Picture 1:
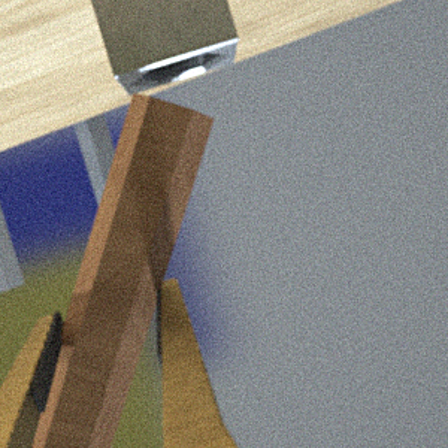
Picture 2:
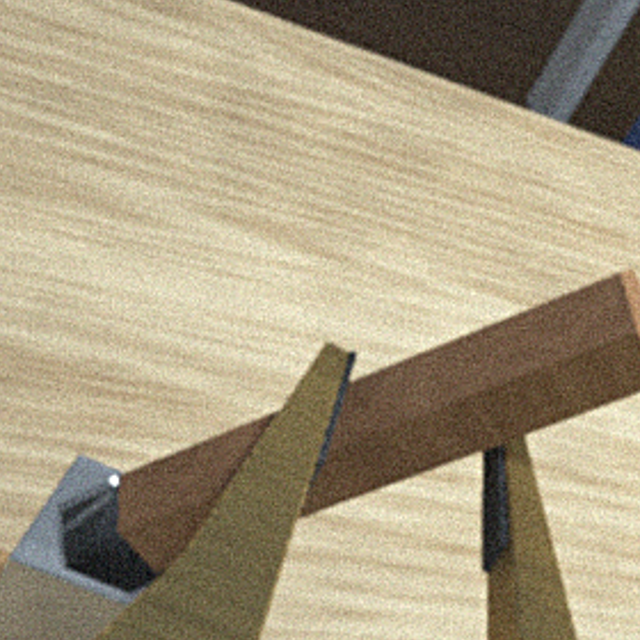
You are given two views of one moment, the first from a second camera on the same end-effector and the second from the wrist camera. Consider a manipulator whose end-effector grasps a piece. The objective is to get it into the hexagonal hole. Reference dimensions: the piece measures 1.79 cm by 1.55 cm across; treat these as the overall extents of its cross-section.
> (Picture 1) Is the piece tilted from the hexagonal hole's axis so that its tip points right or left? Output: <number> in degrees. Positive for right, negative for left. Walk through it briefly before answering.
Tip at [173, 105]
50 mm back along its center line: [105, 328]
If it were straight, that would be at [242, 332]
The difference has a component of 131.0 px left
At about 4.65 px/mm, that's 131.0 / 4.65 = 28.2 mm
Its rear end leans asin(28.2 / 50) = 34° that way, so its tip points right
Answer: 34
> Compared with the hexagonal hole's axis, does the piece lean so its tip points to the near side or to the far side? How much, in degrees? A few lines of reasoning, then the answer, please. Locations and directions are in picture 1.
If it were straight, the piece would be seen about 82° from end-on
It's seen about 87° from end-on
Its rear end leans 87 - 82 = 5° to the far side, so its tip points to the near side
Answer: near side, 5°
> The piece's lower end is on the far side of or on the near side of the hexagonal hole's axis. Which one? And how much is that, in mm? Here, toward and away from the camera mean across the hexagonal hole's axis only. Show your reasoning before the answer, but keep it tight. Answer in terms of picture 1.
Picture 1: tip at [173, 105], hexagonal hole at [179, 70]
Picture 2: tip at [156, 514], hexagonal hole at [124, 533]
Let g be the gap along the axis, d the offset away from picture 1's camera, and s the offset to the right in picture 1
s ≈ -3.2 mm
In picture 1 it looks 6.5 mm out along the axis: 0.98 g + 0.19 d = 6.5
In picture 2 it looks 4.0 mm out along the axis: 0.6 g + 0.8 d + 0.06 s = 4.0
Solving: g = 6.6 mm, d = 0.3 mm
Answer: far side, 0.3 mm
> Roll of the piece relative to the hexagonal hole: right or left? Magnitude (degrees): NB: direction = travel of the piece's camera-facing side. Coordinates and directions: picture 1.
0°
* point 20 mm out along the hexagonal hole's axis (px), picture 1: [206, 162]
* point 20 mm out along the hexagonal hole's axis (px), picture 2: [161, 453]
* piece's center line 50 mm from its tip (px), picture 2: [438, 405]
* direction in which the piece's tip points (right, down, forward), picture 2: [-0.89, 0.37, 0.26]
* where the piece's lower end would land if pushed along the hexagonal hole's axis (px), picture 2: [144, 540]
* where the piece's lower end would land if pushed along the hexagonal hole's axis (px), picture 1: [164, 75]
